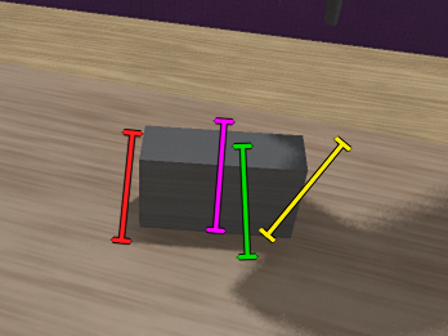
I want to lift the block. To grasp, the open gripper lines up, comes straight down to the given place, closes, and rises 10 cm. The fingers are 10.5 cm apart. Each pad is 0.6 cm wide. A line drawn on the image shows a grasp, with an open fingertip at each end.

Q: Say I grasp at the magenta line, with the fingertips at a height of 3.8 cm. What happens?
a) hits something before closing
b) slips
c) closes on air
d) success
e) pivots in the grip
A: d
